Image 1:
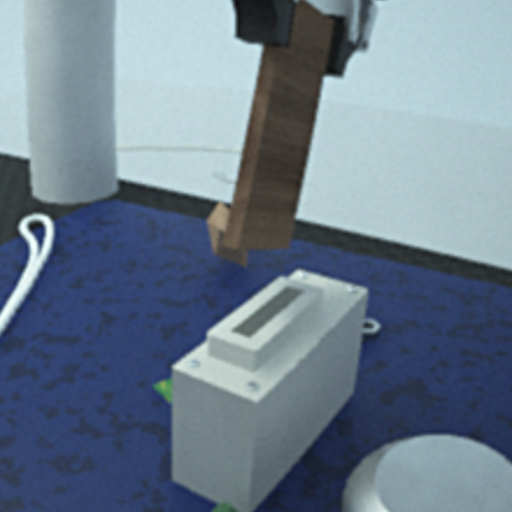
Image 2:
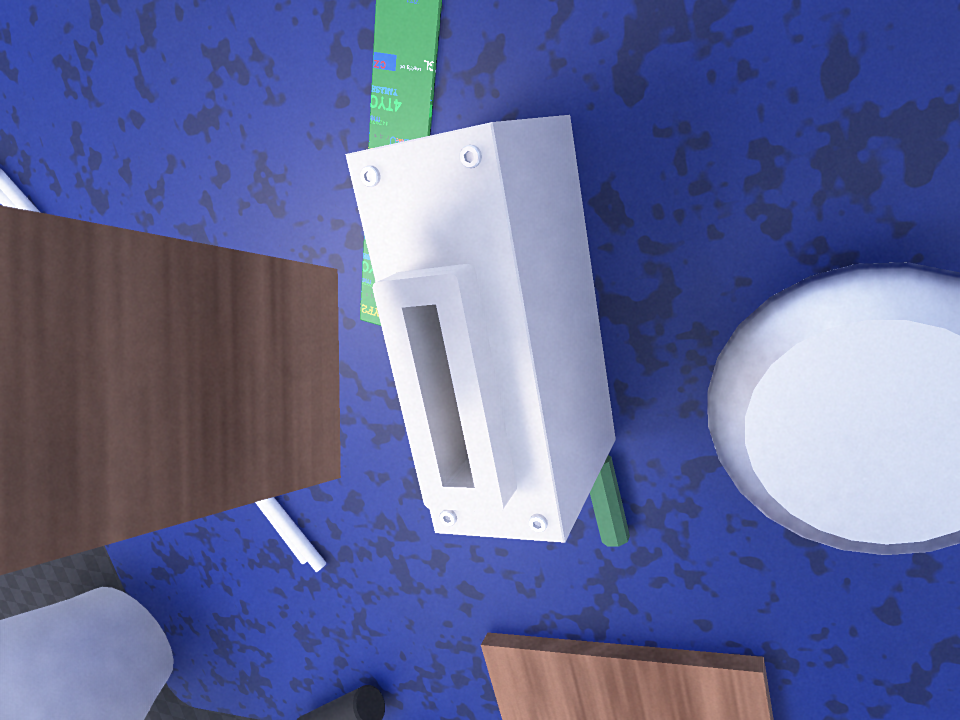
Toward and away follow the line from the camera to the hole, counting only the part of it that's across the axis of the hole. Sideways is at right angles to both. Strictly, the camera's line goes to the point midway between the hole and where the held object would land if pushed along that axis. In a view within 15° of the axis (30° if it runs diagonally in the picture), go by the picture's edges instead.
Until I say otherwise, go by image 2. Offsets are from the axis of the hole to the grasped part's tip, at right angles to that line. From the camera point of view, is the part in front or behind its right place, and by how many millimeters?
Behind, 6.1 mm

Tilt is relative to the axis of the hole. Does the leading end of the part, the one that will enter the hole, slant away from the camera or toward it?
away

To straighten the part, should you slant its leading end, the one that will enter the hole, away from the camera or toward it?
toward

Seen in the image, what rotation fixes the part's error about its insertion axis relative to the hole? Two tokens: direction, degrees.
anticlockwise 2.3

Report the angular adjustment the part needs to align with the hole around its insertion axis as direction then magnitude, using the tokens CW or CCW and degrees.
CCW 2.3

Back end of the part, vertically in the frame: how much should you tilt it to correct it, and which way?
16.2°, down

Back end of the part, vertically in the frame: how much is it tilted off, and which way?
16.2°, up

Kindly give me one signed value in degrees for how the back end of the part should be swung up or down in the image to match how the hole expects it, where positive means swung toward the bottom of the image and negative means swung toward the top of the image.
+16.2°

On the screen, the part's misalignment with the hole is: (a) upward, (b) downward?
(a) upward

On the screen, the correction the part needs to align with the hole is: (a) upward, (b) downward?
(b) downward
